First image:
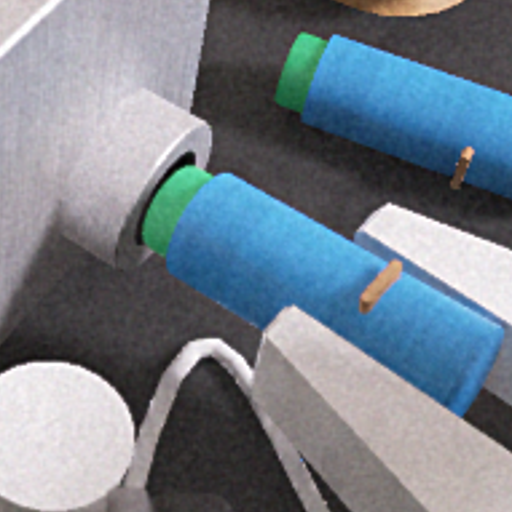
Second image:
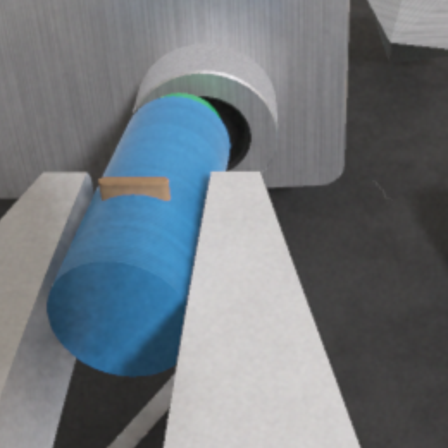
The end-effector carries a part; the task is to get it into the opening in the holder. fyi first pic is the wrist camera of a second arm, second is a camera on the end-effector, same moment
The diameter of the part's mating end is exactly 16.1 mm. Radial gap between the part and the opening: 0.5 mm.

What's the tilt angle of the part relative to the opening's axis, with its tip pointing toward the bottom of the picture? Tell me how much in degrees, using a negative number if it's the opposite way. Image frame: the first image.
0
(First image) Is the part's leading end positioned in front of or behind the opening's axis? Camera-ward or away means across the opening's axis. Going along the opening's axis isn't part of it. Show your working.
The first image: tip at [170, 206], opening at [165, 198]
The second image: tip at [182, 129], opening at [203, 137]
Let g be the gap along the axis, d the offset away from the first image's camera, and s the offset downward in the first image
s ≈ 0.7 mm
In the first image it looks 1.4 mm out along the axis: 0.96 g + 0.27 d = 1.4
In the second image it looks -4.3 mm across the axis (right is positive): 0.69 d - 0.72 s = -4.3
Solving: g = 3.0 mm, d = -5.5 mm
So: in front
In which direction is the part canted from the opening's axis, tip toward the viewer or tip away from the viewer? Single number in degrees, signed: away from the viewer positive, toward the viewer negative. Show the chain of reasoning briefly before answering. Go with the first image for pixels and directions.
If it were straight, the part would be seen about 74° from end-on
It's seen about 67° from end-on
Its back end leans 74 - 67 = 7° toward the viewer, so its tip points away from the viewer
So: 7
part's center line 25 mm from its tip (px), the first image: [293, 279]
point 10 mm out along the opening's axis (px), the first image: [214, 227]
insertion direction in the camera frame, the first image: [-0.79, -0.47, 0.39]
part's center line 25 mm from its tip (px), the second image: [159, 195]
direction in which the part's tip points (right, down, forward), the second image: [0.00, -0.51, 0.86]
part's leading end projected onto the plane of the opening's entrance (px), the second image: [183, 121]
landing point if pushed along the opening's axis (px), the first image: [156, 197]
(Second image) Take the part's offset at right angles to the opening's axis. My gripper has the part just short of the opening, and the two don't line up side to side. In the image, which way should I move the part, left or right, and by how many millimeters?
Right, 4.4 mm
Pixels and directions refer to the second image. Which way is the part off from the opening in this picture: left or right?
left
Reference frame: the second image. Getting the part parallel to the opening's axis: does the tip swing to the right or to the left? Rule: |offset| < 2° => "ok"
left
